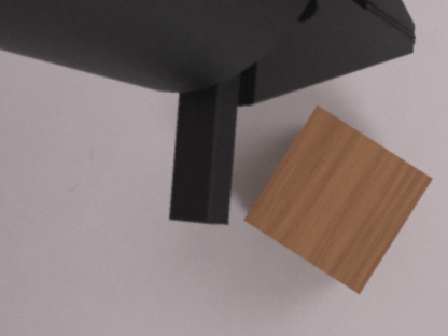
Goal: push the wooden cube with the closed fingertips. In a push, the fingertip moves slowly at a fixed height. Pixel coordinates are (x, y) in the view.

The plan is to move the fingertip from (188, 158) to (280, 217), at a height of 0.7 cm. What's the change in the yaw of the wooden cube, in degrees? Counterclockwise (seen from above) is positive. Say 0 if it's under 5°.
18
